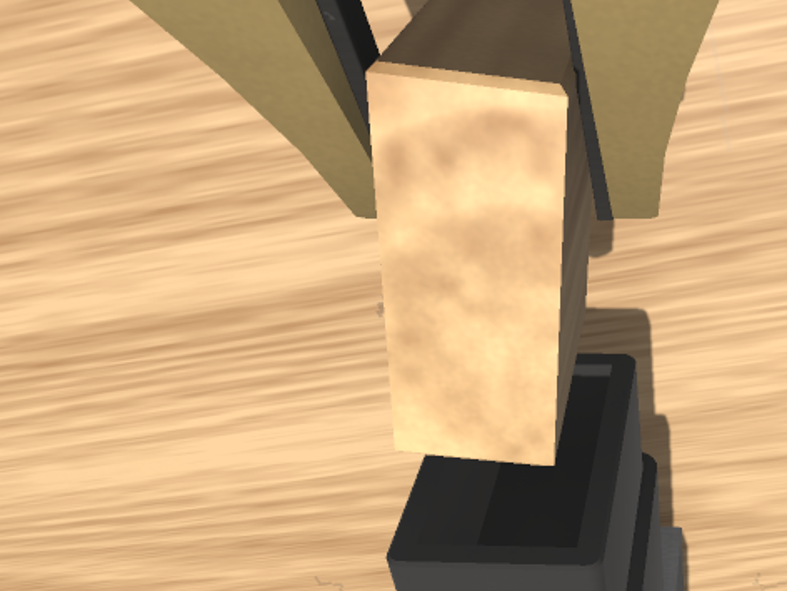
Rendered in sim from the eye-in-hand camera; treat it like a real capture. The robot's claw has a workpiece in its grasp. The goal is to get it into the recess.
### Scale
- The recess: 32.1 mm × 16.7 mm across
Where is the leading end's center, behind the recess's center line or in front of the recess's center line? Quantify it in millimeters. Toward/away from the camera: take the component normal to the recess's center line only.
0 mm
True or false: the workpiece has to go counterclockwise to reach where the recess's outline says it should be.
False.
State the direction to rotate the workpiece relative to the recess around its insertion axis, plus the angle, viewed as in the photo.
clockwise, 2°
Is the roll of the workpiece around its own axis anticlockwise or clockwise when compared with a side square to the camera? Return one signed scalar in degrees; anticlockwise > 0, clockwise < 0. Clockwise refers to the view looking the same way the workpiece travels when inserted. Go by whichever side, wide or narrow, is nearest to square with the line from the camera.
-9
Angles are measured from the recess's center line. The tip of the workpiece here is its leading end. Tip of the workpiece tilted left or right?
Left
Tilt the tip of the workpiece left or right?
Right
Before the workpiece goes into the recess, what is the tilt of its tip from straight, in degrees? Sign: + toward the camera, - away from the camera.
+2°
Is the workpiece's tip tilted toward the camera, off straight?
Yes.
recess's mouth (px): (524, 445)
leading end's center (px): (501, 377)
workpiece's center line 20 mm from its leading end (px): (501, 207)
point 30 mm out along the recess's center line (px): (485, 209)
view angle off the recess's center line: 51°
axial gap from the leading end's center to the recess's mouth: 10 mm
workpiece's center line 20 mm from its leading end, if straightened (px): (472, 211)
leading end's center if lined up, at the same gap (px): (513, 378)
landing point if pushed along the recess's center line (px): (512, 445)
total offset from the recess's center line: 1 mm
